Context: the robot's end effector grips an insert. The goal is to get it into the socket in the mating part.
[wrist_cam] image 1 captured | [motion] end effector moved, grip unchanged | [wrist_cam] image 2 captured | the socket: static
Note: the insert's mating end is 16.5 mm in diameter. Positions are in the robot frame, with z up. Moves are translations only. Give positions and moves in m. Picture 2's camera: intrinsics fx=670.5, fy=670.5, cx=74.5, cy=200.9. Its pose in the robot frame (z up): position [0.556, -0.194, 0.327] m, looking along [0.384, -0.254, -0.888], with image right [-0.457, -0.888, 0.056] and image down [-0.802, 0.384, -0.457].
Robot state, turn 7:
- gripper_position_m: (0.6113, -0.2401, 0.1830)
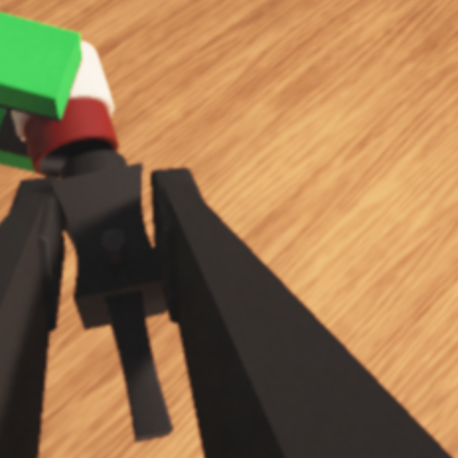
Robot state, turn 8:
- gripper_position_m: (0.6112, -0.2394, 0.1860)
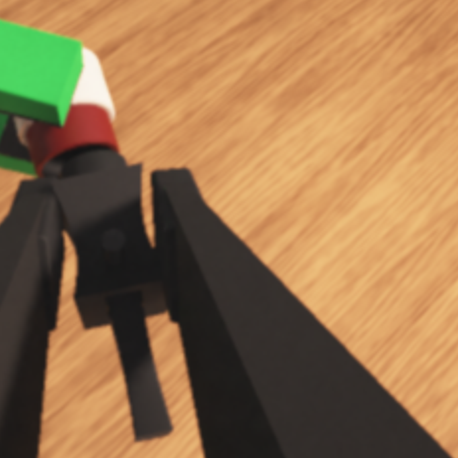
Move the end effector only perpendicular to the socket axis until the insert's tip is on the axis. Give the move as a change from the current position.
(0.0007, 0.0029, -0.0010)
